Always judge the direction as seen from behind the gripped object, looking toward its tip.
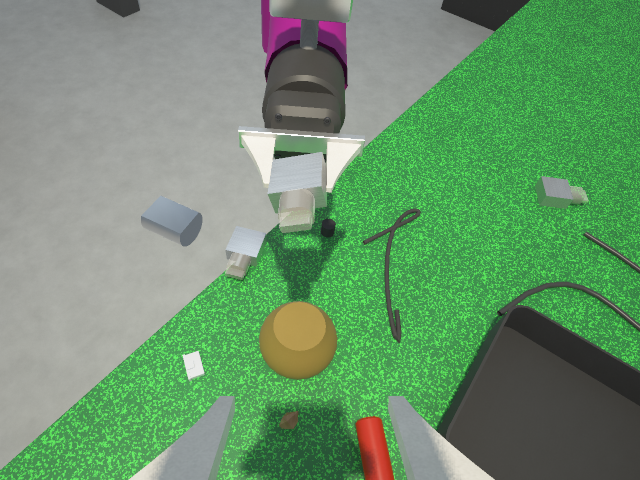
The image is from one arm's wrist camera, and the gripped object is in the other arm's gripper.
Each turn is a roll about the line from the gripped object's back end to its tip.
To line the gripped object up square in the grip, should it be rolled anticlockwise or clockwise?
Anticlockwise
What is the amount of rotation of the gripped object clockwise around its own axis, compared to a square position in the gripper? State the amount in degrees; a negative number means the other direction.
+16.6
